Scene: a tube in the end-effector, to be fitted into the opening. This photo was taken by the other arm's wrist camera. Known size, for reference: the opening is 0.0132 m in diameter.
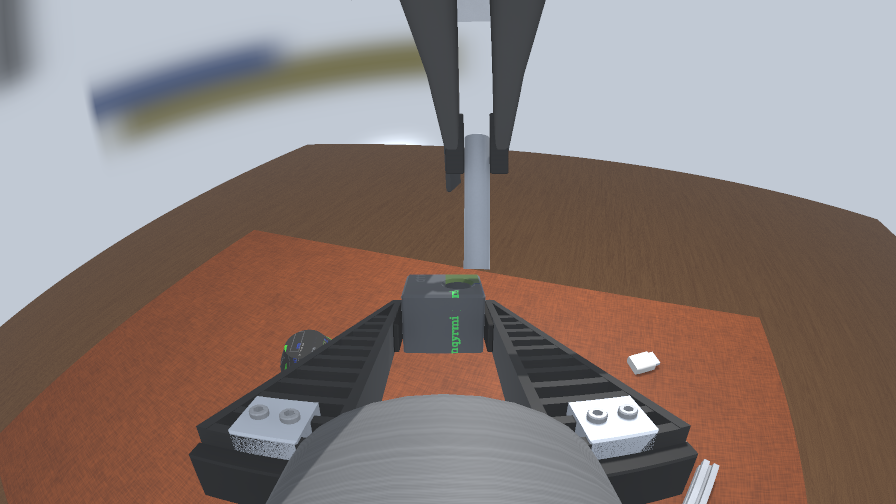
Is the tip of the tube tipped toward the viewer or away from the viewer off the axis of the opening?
toward

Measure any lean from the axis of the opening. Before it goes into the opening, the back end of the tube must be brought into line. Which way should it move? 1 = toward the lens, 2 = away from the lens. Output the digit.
1

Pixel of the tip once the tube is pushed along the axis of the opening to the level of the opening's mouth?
(476, 281)

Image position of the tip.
(476, 269)

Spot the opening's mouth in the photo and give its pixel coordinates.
(458, 283)

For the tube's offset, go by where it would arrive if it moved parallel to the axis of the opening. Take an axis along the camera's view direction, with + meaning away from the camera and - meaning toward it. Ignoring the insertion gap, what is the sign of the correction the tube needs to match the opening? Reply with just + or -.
-

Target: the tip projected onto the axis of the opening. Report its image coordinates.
(458, 271)

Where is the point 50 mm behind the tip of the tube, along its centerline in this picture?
(477, 168)

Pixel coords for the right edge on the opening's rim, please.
(471, 283)

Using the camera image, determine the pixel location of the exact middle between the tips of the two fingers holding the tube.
(477, 172)

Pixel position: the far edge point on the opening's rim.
(458, 279)

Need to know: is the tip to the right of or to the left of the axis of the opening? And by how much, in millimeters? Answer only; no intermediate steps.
right, 8.9 mm

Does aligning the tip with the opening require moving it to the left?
yes
